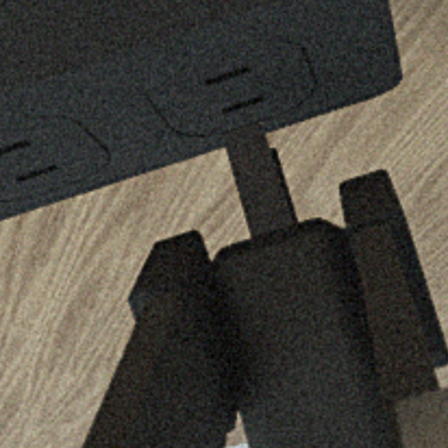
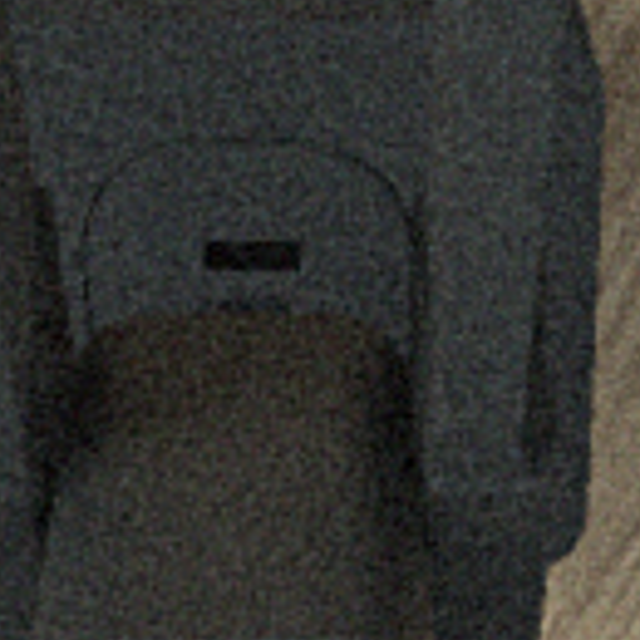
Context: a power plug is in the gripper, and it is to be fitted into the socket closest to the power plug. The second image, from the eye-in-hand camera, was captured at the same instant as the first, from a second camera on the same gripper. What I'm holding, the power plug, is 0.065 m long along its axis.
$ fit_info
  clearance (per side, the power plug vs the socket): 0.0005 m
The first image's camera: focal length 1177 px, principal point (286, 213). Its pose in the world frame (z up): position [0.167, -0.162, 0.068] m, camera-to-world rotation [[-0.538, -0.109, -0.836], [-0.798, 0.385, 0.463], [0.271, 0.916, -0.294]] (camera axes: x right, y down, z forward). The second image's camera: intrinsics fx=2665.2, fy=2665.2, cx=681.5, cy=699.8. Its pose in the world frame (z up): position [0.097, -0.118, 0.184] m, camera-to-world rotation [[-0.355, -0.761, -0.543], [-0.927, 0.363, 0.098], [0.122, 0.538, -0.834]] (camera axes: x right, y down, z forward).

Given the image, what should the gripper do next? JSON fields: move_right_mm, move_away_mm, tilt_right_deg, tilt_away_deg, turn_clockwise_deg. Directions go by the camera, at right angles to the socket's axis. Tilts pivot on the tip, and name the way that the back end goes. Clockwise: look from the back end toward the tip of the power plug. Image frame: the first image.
{"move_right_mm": 0.0, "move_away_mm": -0.2, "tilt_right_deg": 0, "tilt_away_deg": 0, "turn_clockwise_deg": 0}
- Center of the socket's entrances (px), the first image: (235, 91)
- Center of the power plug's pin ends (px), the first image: (249, 140)
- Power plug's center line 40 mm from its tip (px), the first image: (321, 387)
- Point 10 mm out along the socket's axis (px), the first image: (252, 148)
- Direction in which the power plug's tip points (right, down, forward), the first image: [-0.27, -0.92, 0.29]
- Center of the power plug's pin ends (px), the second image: (252, 384)
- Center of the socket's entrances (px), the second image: (253, 332)
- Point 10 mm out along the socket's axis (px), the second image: (252, 389)
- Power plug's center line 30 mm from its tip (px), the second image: (246, 586)
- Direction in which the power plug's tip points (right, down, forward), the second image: [-0.12, -0.54, 0.83]
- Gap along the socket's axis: 0.86 cm
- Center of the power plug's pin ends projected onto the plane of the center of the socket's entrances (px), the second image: (253, 335)
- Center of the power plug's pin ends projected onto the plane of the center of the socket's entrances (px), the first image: (235, 91)
